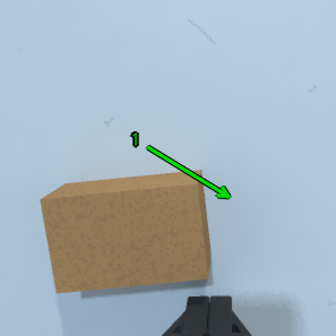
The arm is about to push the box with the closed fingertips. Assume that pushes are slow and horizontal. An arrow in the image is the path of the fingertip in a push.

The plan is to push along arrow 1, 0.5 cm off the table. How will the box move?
It slides, and turns clockwise by about 20° (seen from above).
